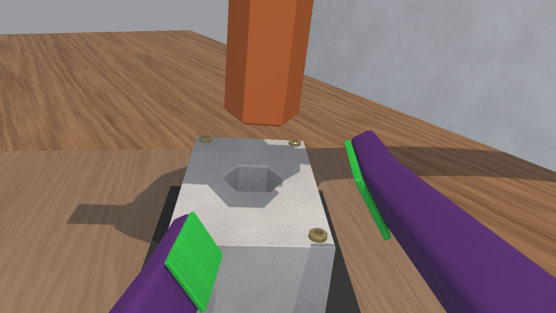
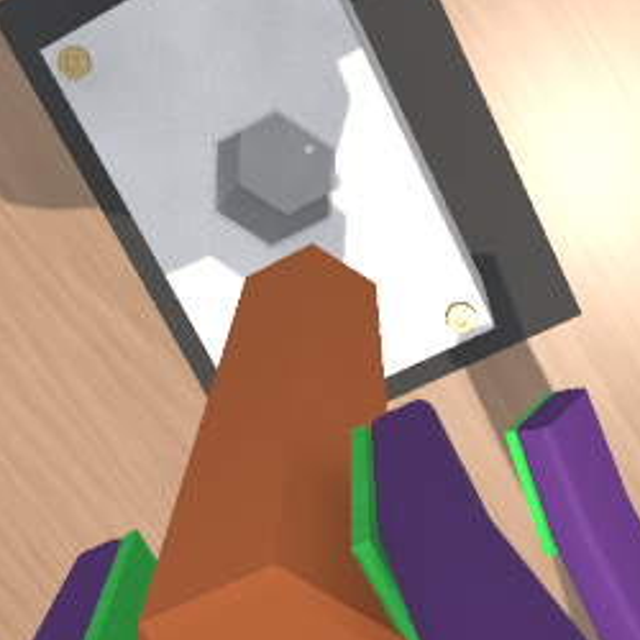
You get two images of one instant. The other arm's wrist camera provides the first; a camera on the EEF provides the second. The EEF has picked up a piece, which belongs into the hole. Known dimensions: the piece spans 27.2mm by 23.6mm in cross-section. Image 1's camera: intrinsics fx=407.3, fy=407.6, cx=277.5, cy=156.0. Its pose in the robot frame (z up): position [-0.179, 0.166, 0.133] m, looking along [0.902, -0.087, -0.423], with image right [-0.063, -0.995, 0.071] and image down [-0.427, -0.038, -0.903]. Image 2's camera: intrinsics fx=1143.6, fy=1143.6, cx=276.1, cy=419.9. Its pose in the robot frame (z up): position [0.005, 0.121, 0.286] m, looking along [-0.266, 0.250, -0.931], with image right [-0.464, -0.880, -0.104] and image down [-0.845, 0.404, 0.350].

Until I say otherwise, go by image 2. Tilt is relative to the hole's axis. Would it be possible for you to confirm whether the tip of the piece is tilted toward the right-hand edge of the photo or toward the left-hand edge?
It is tilted toward the left-hand edge.
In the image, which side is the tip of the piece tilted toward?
Left
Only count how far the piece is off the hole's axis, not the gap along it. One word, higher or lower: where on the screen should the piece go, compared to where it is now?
higher
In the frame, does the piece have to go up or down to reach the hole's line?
It has to go up in the frame.
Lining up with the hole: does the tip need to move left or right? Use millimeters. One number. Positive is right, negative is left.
-10.8
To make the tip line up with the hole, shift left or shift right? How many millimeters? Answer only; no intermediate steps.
Left, 10.8 mm
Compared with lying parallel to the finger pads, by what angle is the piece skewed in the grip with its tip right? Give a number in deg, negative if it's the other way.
0
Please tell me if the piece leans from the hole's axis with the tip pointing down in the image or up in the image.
Up
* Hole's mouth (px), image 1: [253, 177]
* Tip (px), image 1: [261, 113]
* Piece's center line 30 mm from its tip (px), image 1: [268, 29]
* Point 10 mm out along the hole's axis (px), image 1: [254, 157]
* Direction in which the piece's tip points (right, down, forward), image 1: [-0.10, 0.88, 0.46]
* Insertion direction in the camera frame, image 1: [-0.07, 0.90, 0.42]
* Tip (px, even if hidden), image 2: [309, 314]
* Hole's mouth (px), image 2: [272, 181]
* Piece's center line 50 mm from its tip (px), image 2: [298, 417]
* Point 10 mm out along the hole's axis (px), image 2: [267, 188]
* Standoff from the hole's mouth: 37.8 mm
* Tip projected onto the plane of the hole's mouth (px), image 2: [322, 268]
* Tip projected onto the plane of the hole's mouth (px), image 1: [256, 202]
